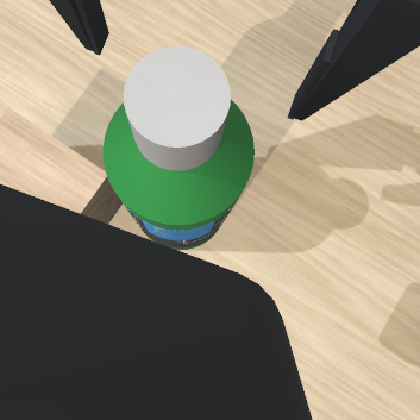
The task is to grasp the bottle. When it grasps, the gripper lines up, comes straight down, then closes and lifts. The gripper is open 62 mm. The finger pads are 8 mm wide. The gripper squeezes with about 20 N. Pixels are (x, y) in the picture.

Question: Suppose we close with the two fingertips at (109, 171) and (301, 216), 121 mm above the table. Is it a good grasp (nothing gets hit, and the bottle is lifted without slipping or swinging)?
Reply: No
